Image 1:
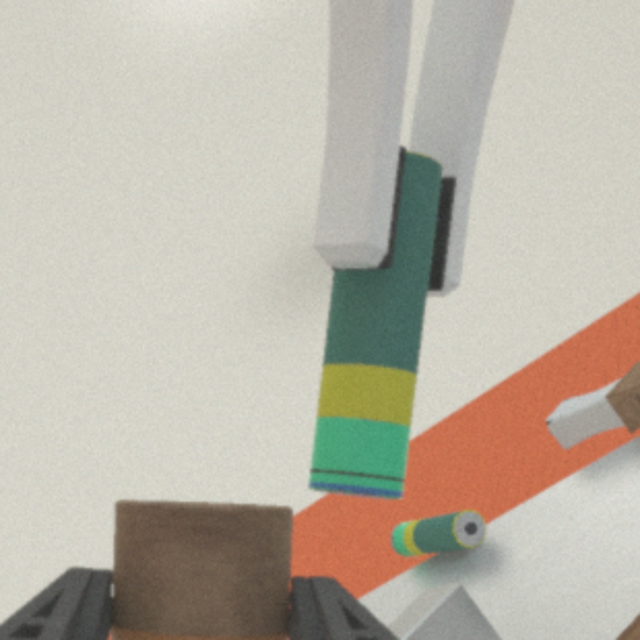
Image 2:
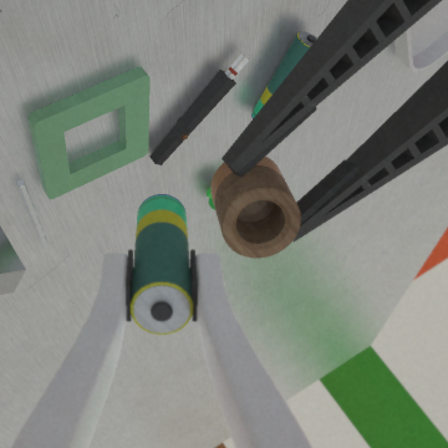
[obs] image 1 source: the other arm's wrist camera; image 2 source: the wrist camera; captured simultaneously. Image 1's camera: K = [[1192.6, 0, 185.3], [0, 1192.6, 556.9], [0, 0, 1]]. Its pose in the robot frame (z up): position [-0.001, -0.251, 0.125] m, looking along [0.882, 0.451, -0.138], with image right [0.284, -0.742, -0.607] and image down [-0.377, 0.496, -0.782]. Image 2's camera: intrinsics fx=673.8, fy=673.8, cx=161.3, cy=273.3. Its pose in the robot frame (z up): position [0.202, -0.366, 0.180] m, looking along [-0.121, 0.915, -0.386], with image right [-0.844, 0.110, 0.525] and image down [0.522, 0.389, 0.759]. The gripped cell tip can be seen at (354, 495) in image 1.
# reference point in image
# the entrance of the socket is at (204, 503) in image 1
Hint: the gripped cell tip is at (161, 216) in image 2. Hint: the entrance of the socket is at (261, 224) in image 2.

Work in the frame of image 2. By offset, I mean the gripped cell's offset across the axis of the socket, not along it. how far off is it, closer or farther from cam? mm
closer, 13 mm
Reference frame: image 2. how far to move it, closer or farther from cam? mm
farther, 13 mm
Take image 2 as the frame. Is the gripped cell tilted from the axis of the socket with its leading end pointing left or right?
Right
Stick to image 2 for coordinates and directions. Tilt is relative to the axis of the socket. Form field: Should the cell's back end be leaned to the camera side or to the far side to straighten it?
The back end should be leaned 3.6° to the far side.
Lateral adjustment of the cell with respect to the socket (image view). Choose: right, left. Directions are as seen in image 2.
Right
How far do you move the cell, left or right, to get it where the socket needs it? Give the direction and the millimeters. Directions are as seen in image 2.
28 mm right
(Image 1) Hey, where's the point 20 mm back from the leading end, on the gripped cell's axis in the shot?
(370, 363)
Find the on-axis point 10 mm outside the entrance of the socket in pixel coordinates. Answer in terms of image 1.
(207, 428)
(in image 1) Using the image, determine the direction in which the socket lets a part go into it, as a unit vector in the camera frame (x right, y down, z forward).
[-0.04, 1.00, 0.06]
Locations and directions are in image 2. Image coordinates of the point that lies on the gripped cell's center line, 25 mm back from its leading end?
(161, 257)
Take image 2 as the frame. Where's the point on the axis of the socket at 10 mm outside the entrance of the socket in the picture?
(267, 241)
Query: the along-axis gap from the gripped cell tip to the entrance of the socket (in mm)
2
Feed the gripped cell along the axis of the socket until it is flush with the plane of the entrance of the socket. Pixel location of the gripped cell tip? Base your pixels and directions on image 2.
(161, 213)
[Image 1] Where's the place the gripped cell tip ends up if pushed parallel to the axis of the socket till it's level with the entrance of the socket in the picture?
(354, 506)
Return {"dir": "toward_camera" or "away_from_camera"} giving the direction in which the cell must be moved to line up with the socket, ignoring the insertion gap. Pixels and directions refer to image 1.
{"dir": "toward_camera"}
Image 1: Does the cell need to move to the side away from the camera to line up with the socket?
No
